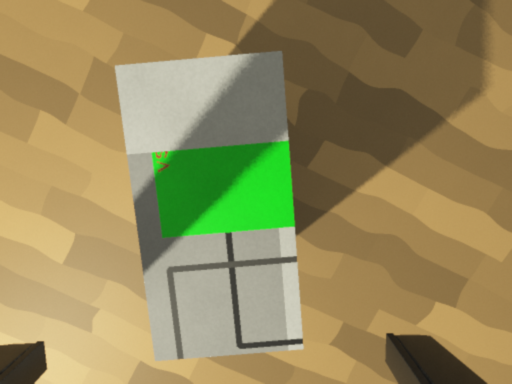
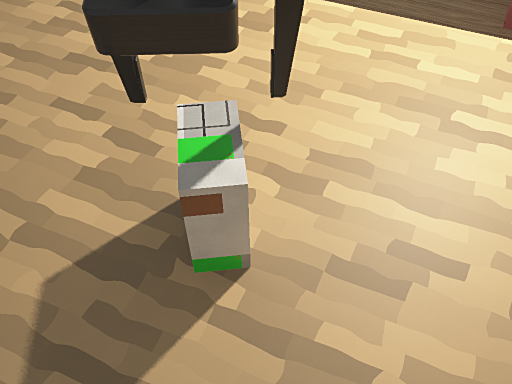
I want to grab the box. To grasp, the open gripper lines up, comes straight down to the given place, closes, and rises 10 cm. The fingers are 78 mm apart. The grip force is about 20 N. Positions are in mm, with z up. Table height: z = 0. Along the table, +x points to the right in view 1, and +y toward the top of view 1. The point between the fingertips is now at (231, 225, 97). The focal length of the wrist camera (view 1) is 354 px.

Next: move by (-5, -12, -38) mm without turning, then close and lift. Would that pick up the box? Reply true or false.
false
